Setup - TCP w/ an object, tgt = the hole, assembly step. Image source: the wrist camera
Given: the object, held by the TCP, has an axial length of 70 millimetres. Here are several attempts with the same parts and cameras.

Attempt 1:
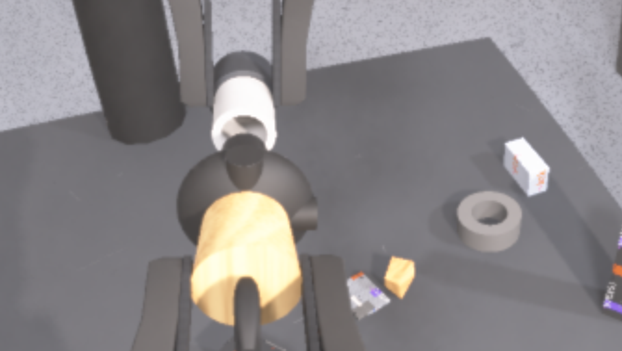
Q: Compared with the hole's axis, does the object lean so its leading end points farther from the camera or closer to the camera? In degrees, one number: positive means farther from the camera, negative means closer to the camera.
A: 0.0
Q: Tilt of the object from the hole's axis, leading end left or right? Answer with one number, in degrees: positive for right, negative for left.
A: 0.0
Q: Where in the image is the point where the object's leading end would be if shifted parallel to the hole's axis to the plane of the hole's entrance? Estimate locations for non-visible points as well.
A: (243, 135)

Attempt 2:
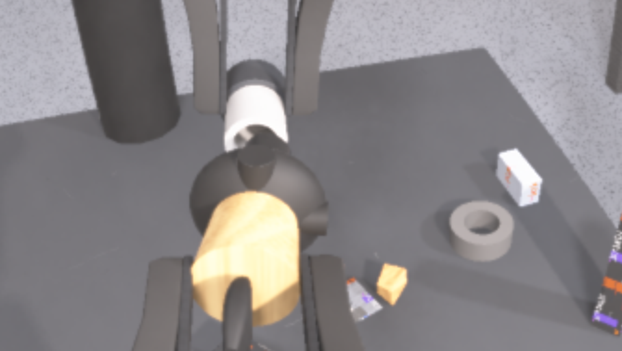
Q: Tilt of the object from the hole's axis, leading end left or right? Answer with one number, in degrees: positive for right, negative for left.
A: +7.4
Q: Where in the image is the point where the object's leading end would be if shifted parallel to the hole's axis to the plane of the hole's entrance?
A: (266, 133)

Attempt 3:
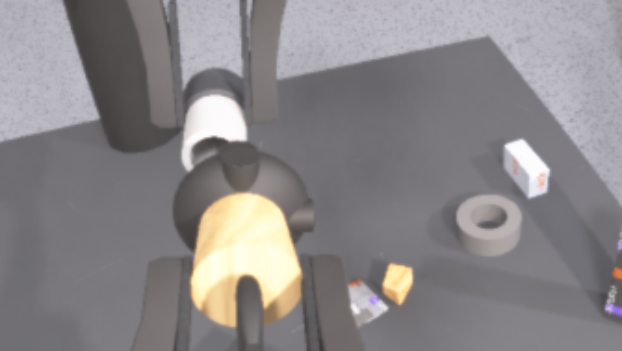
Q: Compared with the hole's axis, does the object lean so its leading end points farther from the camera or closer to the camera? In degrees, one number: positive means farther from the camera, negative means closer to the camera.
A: +2.9
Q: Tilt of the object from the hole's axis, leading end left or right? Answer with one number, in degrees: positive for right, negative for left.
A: -2.0
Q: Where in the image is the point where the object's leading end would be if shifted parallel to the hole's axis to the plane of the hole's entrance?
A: (237, 155)

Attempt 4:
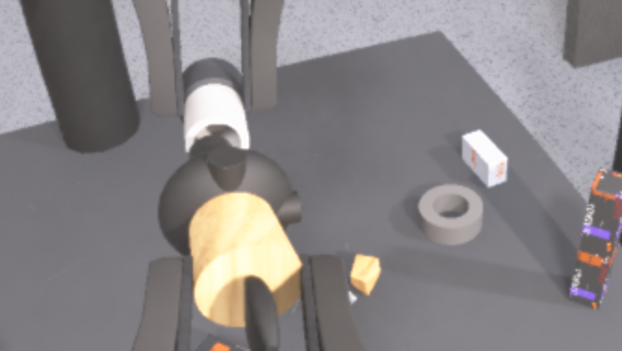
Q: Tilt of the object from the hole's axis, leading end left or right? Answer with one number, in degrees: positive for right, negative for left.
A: -6.2
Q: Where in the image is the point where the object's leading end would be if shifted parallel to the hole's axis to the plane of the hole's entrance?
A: (209, 141)

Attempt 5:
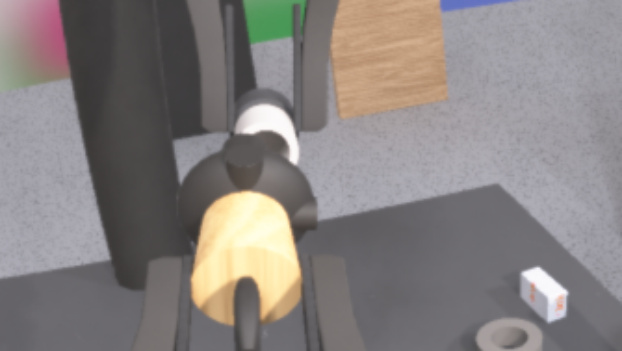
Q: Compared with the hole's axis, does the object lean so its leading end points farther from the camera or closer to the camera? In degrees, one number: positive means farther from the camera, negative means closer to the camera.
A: -15.4
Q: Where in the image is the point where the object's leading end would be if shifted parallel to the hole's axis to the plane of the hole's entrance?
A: (244, 149)

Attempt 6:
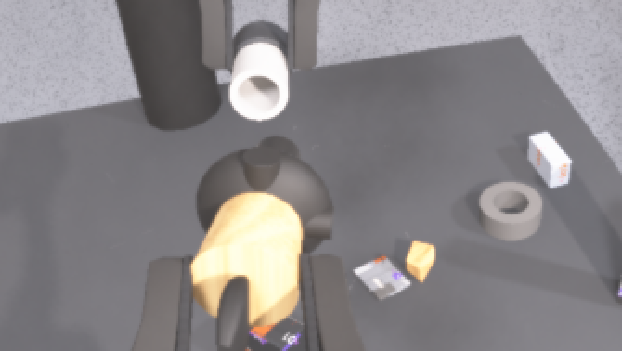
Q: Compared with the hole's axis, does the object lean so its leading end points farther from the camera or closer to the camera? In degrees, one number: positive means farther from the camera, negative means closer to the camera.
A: +0.3
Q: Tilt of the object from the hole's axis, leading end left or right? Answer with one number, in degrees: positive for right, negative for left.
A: +7.3
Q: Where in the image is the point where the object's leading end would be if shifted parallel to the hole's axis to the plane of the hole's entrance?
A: (279, 97)

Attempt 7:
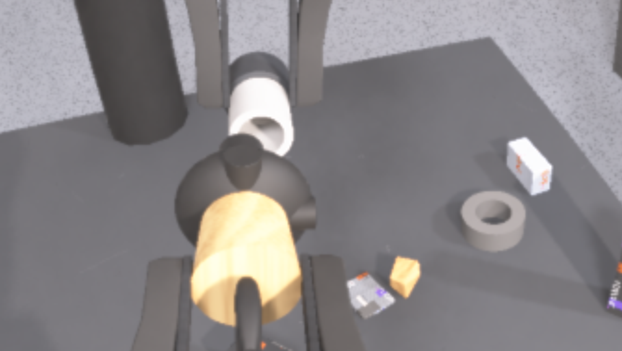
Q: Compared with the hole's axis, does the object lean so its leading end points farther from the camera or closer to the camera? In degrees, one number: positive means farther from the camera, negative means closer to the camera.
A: 0.0
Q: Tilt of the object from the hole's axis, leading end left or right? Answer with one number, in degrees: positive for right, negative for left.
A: -0.4
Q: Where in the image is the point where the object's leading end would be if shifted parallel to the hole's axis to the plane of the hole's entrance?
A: (241, 136)

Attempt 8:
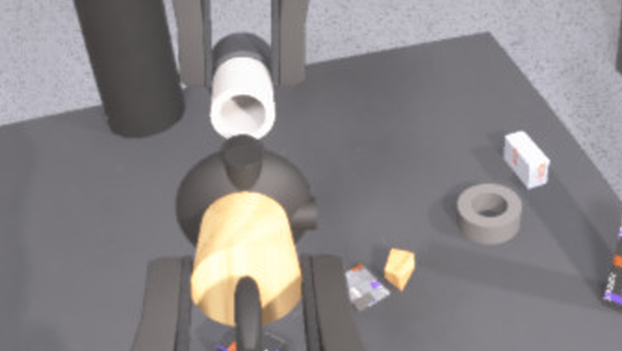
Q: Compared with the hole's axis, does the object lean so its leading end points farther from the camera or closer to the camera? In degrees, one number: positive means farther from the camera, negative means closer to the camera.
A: +0.3
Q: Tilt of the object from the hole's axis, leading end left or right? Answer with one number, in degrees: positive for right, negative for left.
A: -0.5
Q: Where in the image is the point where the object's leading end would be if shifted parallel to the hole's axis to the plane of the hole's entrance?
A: (242, 131)
